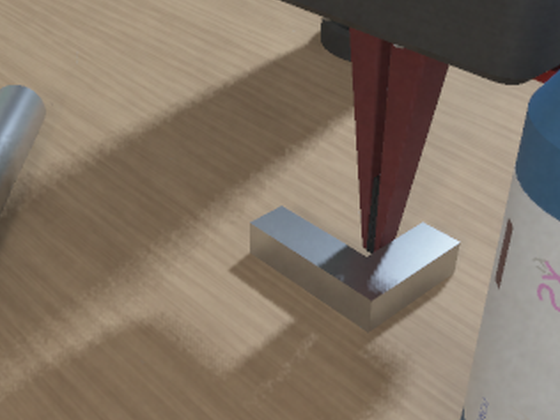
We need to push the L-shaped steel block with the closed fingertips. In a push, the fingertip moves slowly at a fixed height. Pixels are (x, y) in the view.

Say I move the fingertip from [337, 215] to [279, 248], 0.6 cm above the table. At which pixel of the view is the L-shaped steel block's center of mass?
[353, 265]

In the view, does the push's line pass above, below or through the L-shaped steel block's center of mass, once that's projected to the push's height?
Above it

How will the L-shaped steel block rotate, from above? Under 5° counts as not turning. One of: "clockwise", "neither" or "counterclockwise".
counterclockwise
